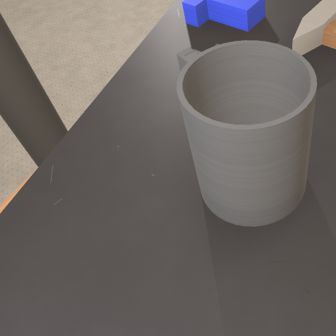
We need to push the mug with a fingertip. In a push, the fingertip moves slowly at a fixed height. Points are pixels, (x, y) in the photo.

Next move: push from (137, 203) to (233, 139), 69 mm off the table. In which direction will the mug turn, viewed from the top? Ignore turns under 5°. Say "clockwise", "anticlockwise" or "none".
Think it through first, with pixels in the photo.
In the photo, it goes mostly right.
The center of mass is at (245, 139). Projected to the push's height, it's at (243, 112).
The push's line passes below the center of mass.
Pushing right, below the center of mass, turns it counterclockwise.
Answer: anticlockwise
